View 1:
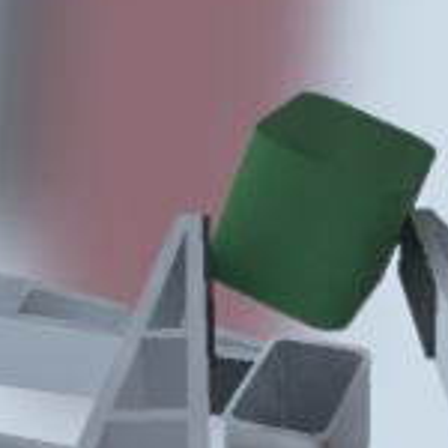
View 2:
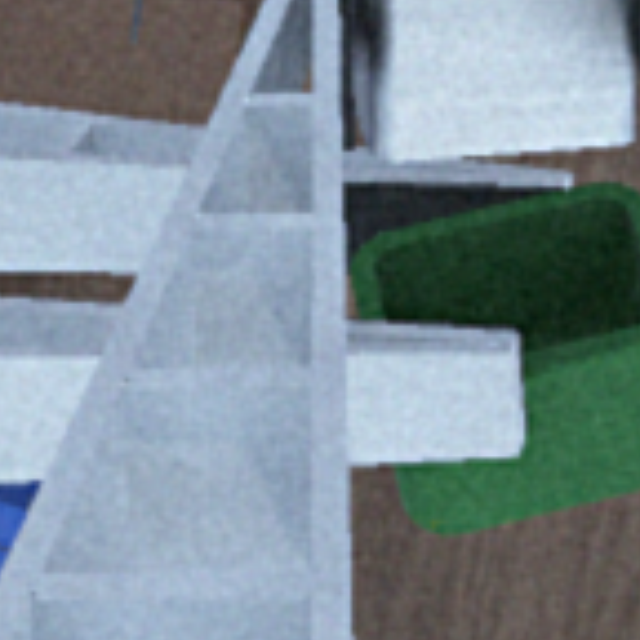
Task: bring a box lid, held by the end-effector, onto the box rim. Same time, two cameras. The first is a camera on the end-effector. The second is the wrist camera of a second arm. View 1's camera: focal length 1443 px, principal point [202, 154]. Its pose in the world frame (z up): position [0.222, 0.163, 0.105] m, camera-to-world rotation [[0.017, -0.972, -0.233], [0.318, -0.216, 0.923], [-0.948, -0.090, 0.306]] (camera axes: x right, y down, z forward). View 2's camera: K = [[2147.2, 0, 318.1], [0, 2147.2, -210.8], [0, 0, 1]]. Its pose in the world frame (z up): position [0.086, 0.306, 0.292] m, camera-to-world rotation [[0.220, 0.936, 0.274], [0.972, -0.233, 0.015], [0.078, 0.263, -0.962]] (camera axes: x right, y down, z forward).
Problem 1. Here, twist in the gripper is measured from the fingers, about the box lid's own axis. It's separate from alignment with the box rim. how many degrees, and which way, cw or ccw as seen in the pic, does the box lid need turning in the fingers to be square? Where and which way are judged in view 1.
22° ccw

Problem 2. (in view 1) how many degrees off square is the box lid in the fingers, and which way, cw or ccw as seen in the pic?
22° cw

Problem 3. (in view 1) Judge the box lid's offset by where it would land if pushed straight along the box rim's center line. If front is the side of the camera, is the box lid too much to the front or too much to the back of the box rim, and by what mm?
Too much to the back, 1.9 mm.

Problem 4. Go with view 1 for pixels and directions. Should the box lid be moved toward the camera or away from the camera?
toward the camera

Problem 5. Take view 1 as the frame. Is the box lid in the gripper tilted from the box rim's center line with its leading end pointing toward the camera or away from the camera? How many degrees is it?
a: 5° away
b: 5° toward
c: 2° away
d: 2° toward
b

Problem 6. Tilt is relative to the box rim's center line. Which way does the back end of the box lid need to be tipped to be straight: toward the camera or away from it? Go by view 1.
The back end needs to be tipped toward the camera.

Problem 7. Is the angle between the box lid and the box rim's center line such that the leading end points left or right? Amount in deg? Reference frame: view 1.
left, 21°

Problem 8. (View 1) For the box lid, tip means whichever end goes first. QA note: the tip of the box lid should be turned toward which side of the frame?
Right
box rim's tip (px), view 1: [298, 384]
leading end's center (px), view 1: [295, 271]
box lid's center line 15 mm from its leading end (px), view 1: [344, 154]
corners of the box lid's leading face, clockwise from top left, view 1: [191, 271], [260, 210], [389, 271], [338, 342]
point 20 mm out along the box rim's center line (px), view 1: [297, 231]
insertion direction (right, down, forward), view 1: [0.03, 0.91, 0.42]
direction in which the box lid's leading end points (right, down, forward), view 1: [-0.33, 0.88, 0.34]
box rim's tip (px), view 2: [491, 116]
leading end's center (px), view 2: [515, 284]
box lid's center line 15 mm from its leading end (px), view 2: [535, 406]
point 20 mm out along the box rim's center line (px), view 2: [491, 350]
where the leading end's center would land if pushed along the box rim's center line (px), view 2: [516, 119]
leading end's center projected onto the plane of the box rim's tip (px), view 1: [296, 375]

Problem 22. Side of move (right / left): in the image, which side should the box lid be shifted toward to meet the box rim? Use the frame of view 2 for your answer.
Left

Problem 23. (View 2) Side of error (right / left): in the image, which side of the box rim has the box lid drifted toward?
Right
